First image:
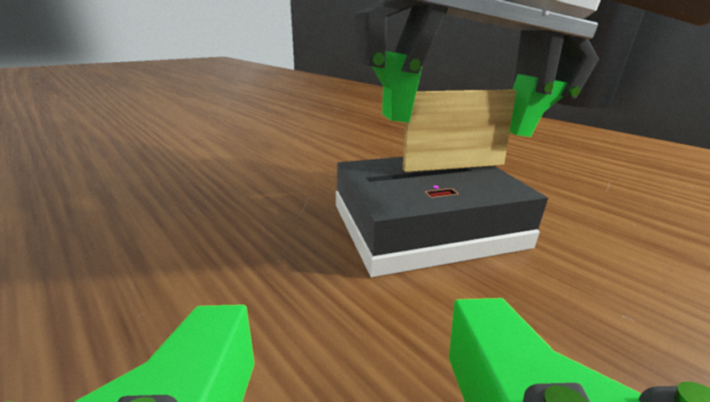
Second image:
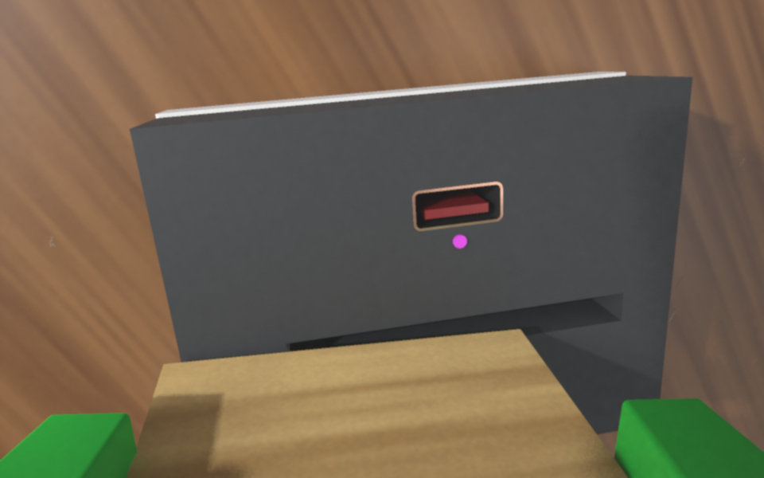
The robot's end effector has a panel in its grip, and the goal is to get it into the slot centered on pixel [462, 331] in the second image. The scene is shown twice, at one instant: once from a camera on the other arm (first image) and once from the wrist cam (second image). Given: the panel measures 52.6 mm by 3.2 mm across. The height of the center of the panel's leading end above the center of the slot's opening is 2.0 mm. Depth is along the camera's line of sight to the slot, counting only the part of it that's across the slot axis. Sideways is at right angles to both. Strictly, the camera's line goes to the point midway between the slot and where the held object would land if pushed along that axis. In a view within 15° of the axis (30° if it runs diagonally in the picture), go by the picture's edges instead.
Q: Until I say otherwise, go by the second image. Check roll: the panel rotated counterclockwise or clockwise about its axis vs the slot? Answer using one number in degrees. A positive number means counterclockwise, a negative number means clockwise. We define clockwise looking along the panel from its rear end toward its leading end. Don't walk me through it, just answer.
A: -3
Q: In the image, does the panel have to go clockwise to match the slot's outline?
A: No.
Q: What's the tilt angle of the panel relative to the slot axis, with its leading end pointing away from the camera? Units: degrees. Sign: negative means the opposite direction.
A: -6
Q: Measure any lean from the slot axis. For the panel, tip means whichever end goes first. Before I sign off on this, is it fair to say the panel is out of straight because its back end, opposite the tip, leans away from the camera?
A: Yes
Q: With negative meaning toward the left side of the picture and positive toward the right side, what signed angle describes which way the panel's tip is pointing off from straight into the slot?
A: +2°
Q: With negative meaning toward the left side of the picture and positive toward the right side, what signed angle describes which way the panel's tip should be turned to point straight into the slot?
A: -2°
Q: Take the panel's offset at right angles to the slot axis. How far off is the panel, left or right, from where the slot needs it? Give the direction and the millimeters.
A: 17 mm left
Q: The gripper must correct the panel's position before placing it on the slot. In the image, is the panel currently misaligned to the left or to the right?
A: To the left
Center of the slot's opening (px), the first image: [420, 174]
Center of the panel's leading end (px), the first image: [454, 167]
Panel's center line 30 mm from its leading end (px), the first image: [461, 104]
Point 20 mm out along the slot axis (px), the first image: [425, 134]
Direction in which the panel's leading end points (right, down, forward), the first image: [0.00, 0.93, 0.37]
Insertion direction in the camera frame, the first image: [-0.02, 0.89, 0.46]
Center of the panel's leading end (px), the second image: [351, 354]
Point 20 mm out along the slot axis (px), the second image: [513, 407]
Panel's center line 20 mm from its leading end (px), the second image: [371, 456]
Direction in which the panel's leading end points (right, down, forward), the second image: [-0.17, -0.40, 0.90]
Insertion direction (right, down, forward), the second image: [-0.17, -0.30, 0.94]
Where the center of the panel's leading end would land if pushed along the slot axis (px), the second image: [349, 347]
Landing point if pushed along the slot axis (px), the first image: [453, 171]
